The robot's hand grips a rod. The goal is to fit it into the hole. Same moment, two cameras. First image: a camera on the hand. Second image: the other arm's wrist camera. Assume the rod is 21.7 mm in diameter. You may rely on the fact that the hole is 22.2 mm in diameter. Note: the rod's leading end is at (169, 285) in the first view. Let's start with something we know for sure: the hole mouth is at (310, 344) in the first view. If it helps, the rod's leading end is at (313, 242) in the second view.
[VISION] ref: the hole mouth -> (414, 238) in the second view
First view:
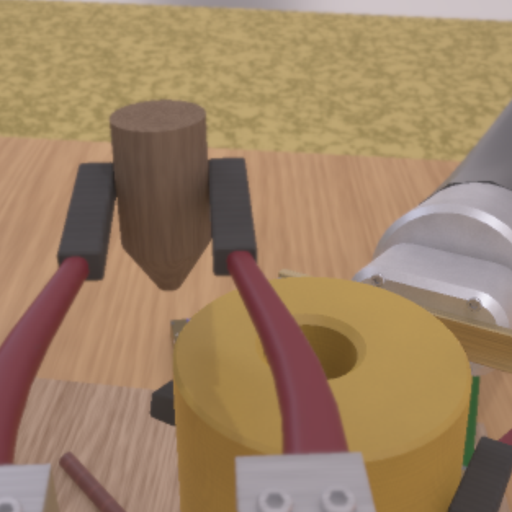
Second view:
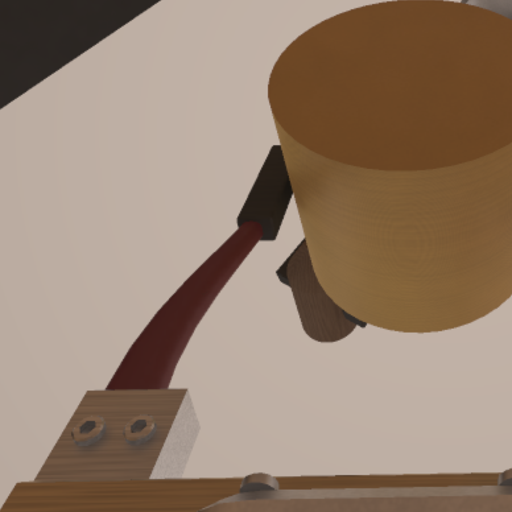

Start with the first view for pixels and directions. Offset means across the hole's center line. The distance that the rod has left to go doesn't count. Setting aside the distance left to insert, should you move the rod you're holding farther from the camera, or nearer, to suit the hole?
Nearer
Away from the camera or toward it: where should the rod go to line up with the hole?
Toward it
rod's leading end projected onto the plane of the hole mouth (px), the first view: (171, 322)
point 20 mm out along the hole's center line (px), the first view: (311, 271)
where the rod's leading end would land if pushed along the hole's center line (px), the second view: (307, 220)
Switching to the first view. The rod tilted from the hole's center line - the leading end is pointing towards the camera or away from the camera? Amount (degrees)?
0°
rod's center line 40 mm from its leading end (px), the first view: (158, 132)
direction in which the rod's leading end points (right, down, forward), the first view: [0.04, 0.93, 0.37]
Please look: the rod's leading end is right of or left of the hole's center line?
left
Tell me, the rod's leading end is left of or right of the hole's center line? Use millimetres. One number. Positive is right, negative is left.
-33.5
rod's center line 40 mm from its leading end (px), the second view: (329, 309)
